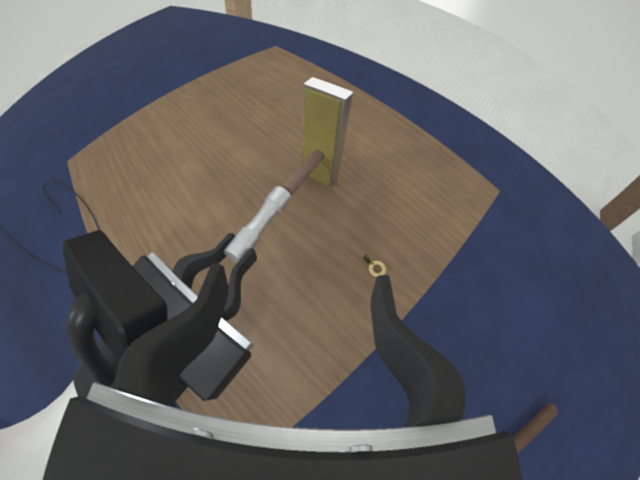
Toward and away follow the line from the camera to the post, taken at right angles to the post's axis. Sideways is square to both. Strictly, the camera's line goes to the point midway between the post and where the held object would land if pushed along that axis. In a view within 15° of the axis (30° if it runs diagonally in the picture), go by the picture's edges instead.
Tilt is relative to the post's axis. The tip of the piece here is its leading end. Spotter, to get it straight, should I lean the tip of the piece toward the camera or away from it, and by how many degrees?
Toward the camera, 2°
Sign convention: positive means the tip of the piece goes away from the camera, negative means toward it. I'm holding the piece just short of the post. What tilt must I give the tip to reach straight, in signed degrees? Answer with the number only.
-2
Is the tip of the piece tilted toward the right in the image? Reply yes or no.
no
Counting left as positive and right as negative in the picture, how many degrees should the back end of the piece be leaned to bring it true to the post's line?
2°
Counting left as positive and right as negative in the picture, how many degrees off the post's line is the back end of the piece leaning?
-2°
